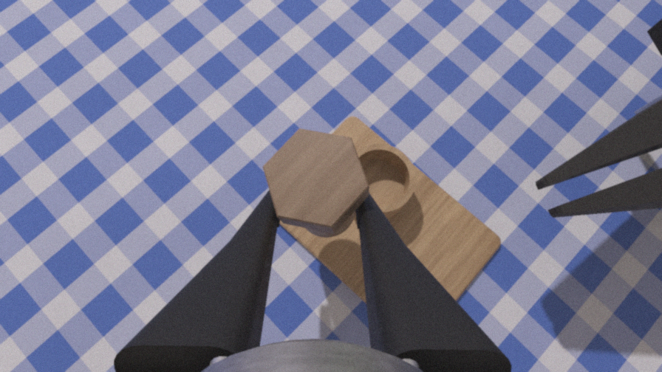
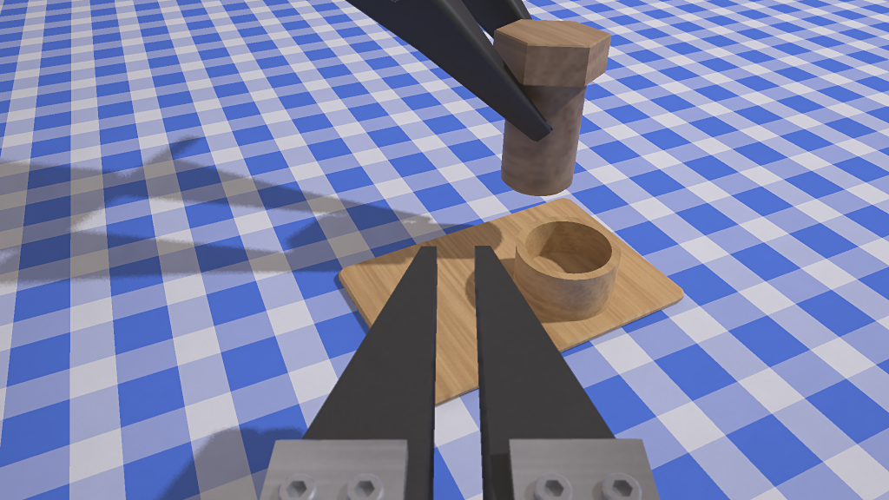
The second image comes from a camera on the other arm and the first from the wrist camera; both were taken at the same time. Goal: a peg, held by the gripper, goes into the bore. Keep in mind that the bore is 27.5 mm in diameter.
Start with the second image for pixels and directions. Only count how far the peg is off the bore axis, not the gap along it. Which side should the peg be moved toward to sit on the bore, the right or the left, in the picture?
right
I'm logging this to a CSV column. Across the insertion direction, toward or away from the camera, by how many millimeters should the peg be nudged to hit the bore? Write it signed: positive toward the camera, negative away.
27
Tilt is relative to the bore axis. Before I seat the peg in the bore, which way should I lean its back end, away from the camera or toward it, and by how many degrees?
Toward the camera, by 5.8 degrees.
